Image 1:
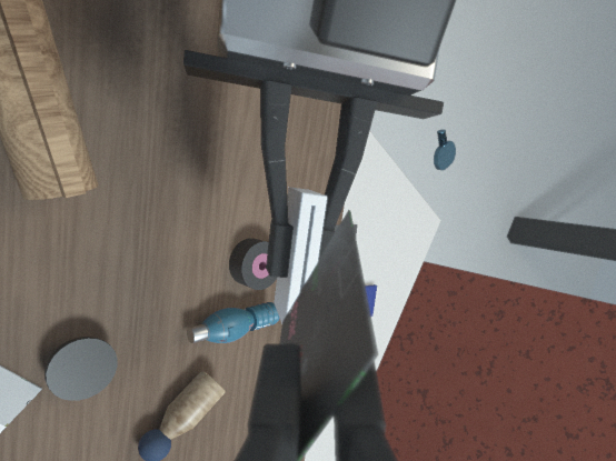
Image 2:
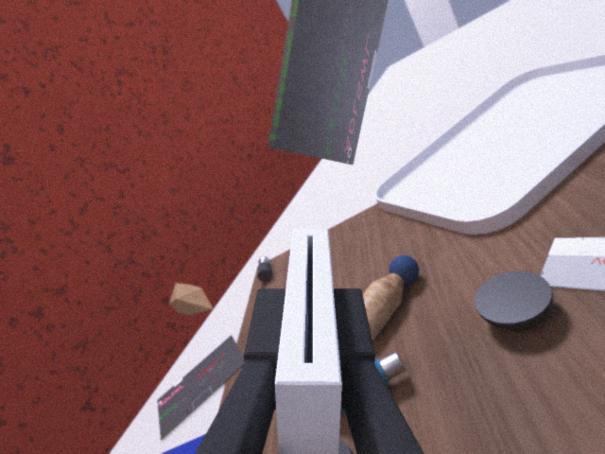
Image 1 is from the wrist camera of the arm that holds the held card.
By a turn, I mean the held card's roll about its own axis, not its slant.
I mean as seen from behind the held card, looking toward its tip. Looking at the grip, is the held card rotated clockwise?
yes
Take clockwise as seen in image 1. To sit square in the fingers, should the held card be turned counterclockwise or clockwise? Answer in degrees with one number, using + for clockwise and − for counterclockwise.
-28
